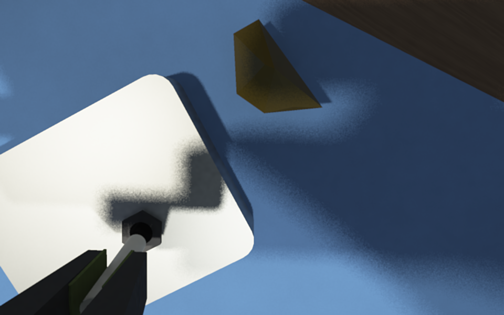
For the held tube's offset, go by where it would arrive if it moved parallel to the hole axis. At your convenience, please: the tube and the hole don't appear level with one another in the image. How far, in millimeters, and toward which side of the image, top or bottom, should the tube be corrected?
Toward the top, 2 mm

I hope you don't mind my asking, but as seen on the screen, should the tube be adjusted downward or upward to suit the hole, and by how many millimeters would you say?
Upward, 2 mm

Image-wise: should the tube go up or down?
Up
